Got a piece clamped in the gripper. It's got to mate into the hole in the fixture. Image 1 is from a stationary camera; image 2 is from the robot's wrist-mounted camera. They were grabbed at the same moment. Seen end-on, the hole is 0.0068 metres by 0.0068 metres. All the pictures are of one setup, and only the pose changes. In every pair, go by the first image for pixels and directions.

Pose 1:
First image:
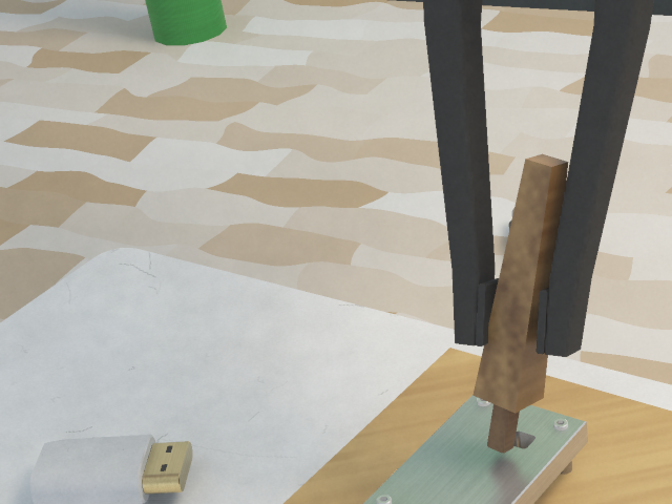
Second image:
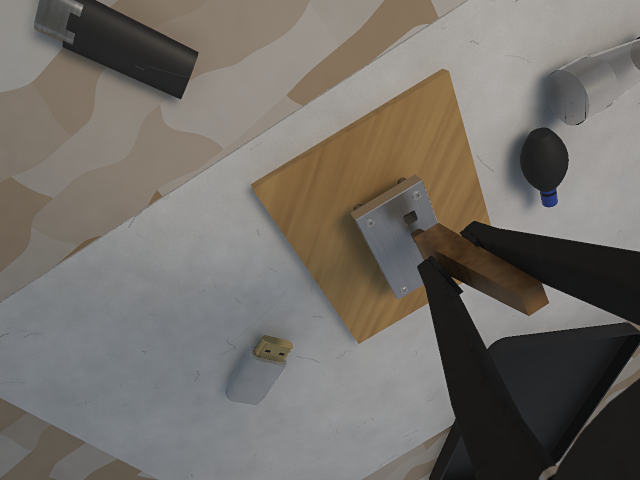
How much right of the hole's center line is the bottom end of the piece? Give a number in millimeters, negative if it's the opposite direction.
-6.1
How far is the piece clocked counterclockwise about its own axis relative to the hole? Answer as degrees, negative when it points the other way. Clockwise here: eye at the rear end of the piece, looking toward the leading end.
-2
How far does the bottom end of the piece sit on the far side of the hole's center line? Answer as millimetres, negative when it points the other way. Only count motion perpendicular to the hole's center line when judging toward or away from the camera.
-6.9
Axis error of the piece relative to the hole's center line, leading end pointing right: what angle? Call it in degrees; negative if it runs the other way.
-13
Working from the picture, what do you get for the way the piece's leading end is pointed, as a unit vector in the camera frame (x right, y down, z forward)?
[-0.11, 0.94, 0.34]

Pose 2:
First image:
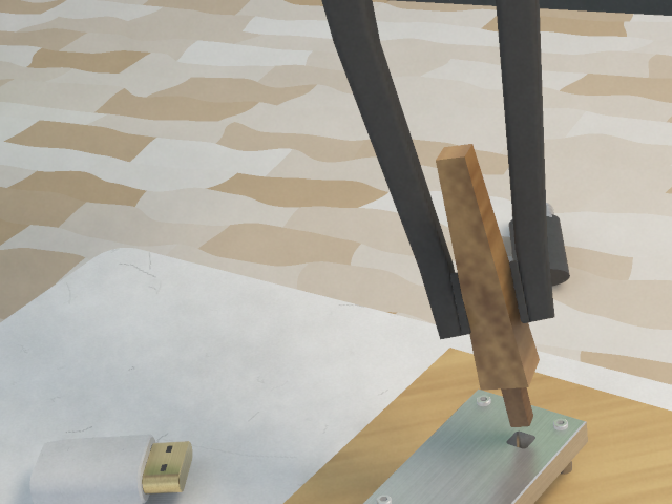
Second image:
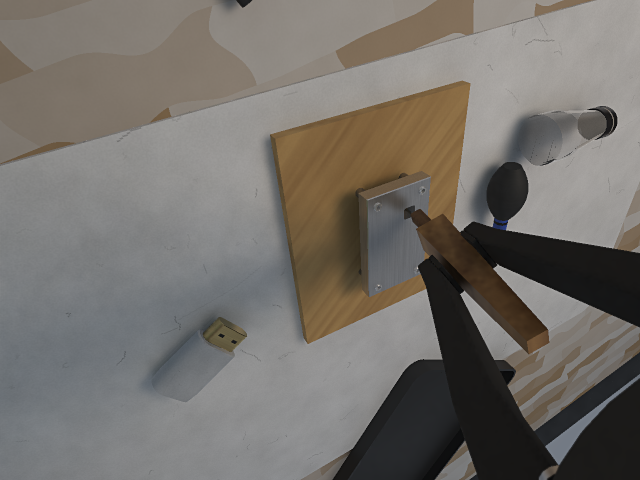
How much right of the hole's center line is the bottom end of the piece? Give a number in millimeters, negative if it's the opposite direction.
+0.8
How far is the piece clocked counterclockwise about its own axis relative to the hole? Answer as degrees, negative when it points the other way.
+19
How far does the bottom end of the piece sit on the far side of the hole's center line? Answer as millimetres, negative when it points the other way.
+1.2
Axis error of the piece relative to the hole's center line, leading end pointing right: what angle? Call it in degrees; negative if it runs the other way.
+8
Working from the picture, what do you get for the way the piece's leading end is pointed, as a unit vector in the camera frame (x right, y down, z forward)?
[0.26, 0.88, 0.39]

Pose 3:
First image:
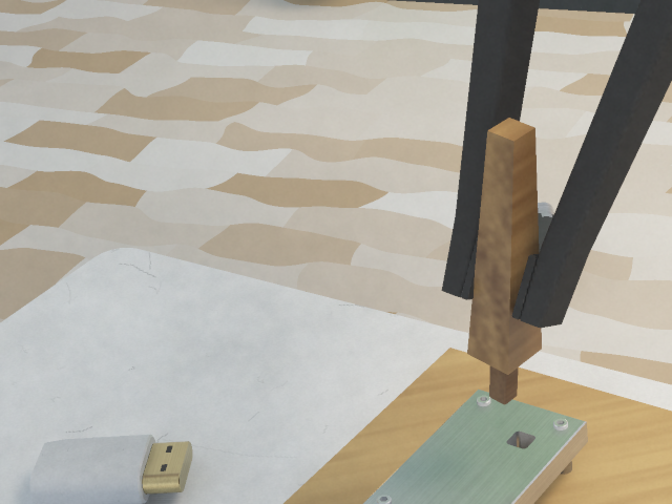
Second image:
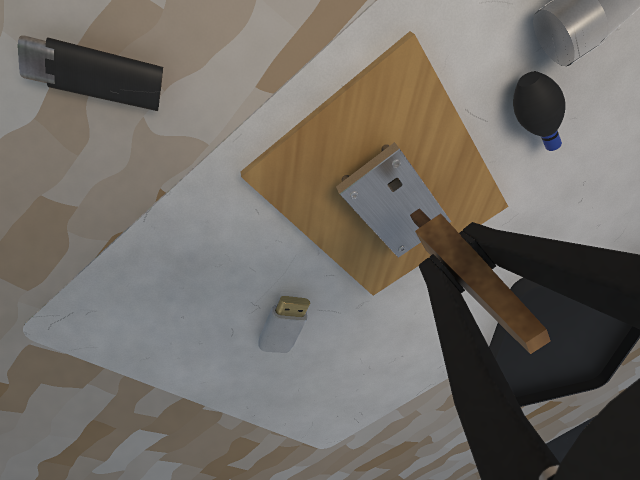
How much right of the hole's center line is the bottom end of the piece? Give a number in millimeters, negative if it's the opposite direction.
-3.9
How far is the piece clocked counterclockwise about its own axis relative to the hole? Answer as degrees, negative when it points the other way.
-7
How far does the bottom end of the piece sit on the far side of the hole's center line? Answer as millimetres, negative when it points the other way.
-6.1
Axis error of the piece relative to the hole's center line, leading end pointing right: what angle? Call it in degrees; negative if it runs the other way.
-6
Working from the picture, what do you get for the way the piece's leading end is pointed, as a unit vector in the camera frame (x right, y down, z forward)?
[0.04, 0.83, 0.56]

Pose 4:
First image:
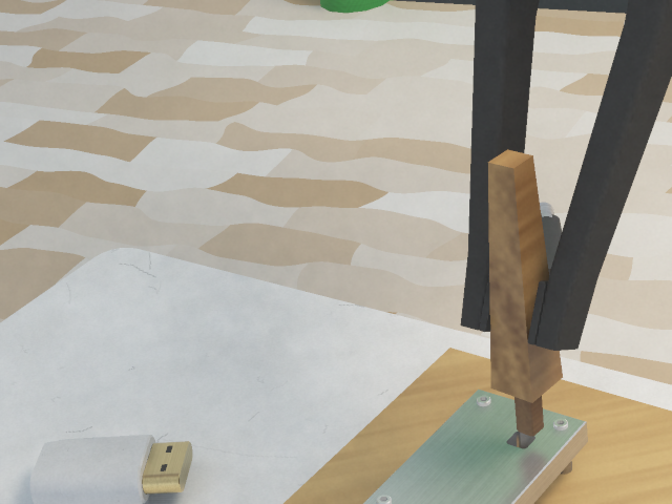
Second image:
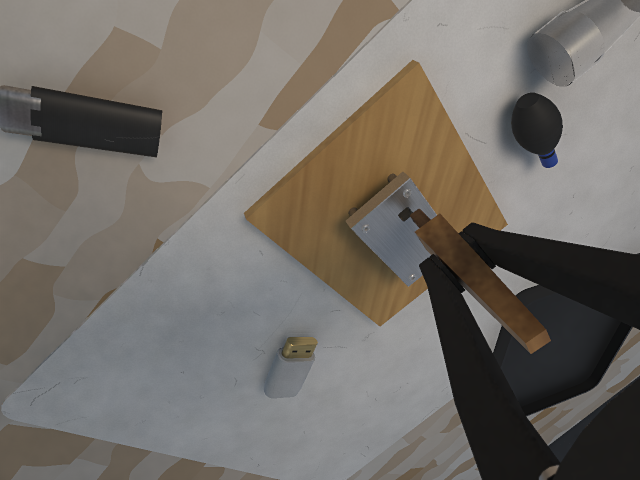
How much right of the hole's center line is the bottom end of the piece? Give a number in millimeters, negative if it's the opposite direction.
+2.9
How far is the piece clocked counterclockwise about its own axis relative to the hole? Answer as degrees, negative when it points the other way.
-5
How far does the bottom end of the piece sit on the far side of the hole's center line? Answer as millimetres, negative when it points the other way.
-2.1
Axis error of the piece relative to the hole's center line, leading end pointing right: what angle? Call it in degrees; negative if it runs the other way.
-1
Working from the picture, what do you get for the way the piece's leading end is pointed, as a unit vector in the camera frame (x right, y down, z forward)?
[0.12, 0.88, 0.47]

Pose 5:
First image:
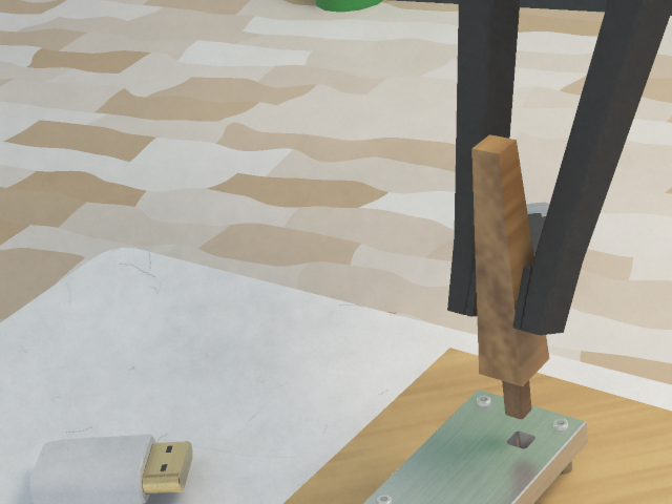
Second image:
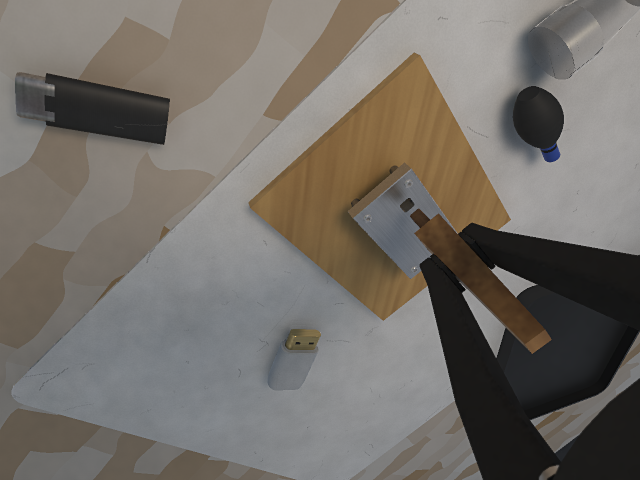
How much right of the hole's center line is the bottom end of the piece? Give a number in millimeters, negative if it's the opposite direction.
0.0
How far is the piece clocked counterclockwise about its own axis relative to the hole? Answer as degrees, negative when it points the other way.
0
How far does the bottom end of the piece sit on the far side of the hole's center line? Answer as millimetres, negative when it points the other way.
0.0
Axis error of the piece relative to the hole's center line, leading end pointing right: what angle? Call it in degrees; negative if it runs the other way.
0
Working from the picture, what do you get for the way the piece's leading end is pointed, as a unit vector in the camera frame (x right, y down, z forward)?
[0.13, 0.86, 0.49]

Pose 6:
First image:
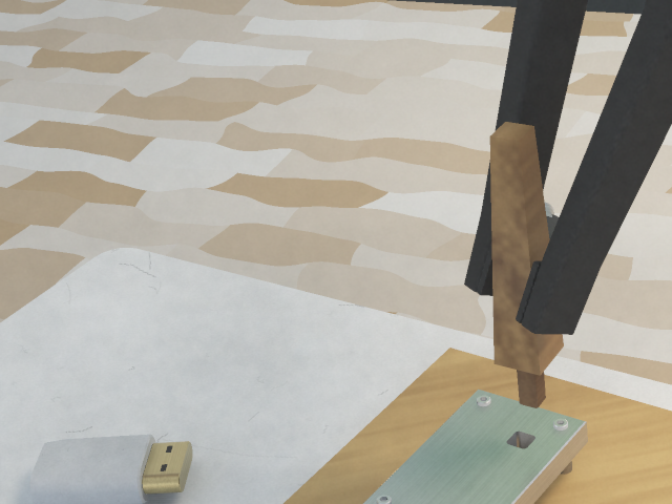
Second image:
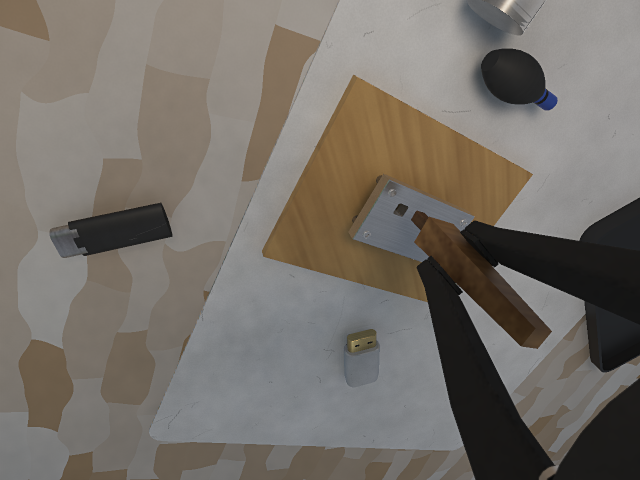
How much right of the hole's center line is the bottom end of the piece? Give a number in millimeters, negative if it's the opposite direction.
+4.2
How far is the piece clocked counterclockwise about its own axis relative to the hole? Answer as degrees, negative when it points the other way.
+4
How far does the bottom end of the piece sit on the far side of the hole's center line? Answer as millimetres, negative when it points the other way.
-2.1
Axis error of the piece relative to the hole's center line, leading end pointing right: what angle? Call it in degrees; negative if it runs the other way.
0
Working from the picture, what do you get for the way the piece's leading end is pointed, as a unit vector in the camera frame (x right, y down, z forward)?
[0.13, 0.85, 0.51]
